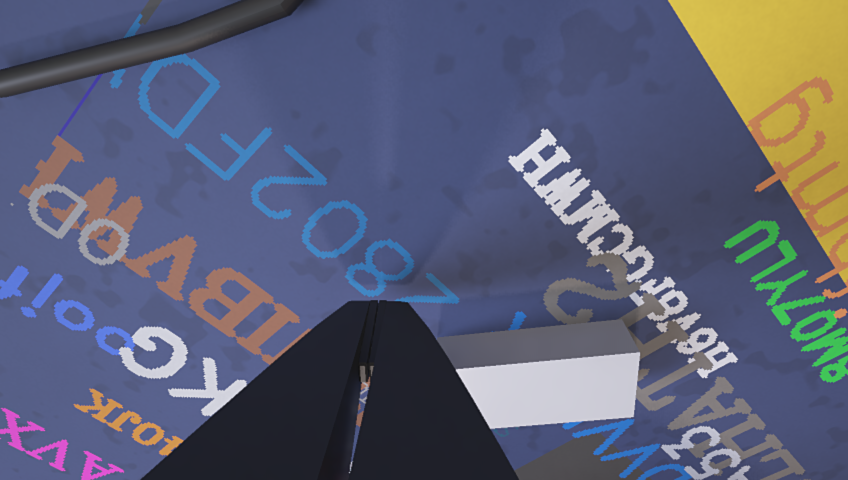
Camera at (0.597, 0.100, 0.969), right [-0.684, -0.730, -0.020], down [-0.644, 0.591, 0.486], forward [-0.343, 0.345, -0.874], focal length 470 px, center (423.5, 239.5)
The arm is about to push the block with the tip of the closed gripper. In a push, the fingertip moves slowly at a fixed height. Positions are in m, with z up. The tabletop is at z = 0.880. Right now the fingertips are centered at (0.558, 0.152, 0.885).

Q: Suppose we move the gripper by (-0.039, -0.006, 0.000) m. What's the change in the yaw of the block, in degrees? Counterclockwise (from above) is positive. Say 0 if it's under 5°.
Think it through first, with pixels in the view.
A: The push goes from (379, 308) to (511, 388).
In the view, it goes mostly right.
The center of mass is at (533, 376).
The push's line passes below the center of mass.
Pushing right, below the center of mass, turns it counterclockwise.
Answer: 33

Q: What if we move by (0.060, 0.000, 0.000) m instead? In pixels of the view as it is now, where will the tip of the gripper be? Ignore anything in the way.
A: (137, 107)
